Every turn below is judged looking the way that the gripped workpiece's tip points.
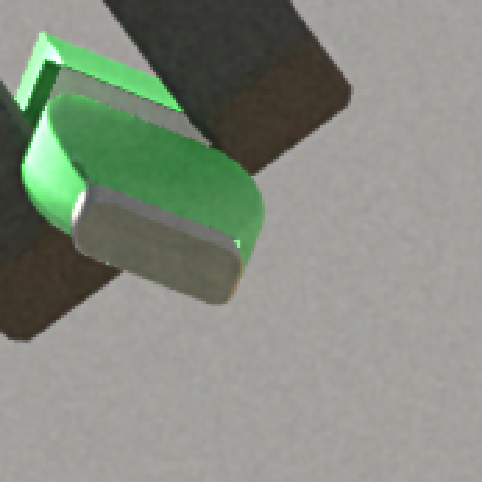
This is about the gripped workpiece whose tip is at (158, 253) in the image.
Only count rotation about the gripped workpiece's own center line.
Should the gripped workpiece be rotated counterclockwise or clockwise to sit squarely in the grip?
Counterclockwise
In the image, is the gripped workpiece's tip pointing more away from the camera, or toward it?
Toward
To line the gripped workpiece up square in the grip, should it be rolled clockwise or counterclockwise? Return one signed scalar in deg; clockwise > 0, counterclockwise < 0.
-32
